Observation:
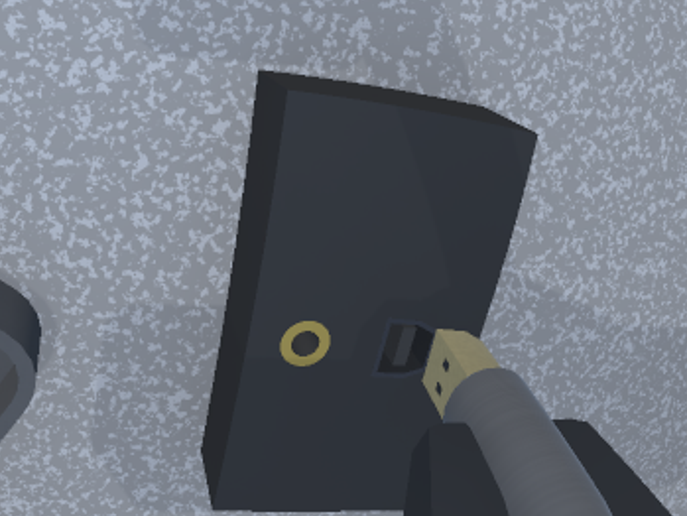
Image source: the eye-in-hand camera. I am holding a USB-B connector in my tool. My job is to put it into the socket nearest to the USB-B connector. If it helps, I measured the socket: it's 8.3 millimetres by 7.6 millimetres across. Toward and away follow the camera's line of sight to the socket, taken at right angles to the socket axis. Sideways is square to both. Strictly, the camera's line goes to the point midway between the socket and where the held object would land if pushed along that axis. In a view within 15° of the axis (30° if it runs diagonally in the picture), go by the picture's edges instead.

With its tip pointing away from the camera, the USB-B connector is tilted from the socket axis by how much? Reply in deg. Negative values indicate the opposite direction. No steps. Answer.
5

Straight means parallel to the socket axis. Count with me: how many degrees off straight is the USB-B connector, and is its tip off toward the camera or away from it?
5 degrees, away from the camera.

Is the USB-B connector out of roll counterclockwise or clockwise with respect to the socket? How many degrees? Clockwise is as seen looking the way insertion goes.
2° counterclockwise

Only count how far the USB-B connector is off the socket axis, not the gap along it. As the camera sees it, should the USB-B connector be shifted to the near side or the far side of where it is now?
the far side

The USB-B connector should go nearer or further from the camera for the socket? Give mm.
Further, 1.6 mm.

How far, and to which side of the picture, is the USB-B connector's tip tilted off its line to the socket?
3° to the right

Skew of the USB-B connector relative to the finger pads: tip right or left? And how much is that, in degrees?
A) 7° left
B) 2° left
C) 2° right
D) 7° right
D
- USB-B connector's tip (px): [452, 356]
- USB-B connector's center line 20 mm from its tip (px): [508, 446]
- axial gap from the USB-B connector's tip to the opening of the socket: 9.2 mm
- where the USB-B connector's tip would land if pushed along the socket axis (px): [426, 322]
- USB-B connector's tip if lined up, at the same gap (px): [430, 384]
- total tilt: 6°
